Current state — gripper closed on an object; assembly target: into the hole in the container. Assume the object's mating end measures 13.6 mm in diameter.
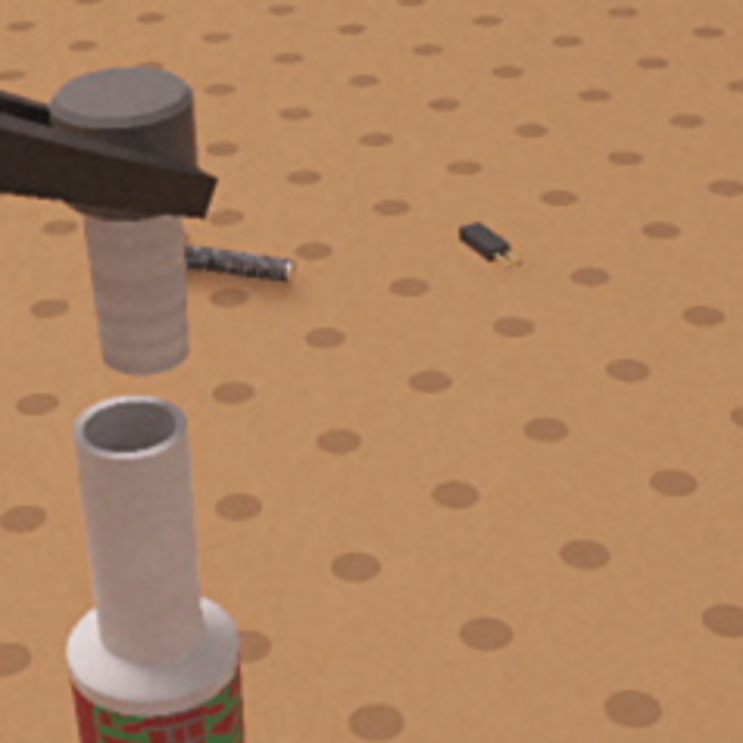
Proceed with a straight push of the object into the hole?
No. Move the object 3.4 mm left and 3.4 mm toward the camera. Then push it straight in.
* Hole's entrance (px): (129, 426)
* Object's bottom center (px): (145, 353)
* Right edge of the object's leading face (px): (189, 348)
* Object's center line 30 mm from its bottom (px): (126, 157)
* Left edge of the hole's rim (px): (82, 431)
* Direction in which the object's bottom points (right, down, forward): [0.06, 0.77, 0.63]
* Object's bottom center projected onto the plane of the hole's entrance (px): (151, 412)
